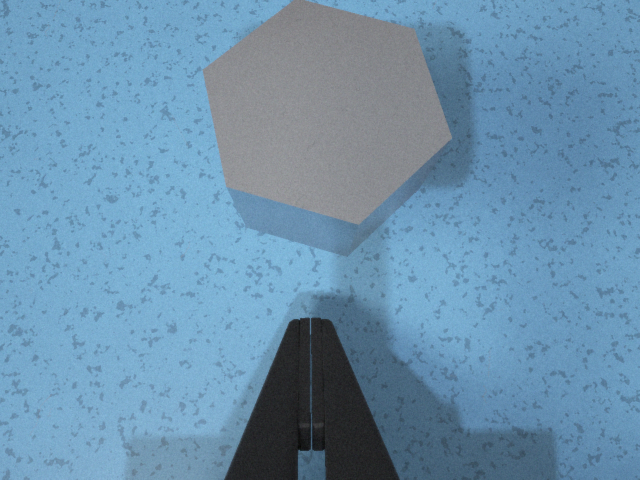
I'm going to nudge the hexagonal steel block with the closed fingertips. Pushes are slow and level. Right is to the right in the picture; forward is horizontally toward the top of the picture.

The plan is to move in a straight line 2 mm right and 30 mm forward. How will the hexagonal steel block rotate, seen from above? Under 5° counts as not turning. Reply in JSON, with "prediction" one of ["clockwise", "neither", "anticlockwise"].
{"prediction": "neither"}

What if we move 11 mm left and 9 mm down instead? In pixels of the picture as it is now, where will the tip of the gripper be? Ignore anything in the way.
(269, 331)
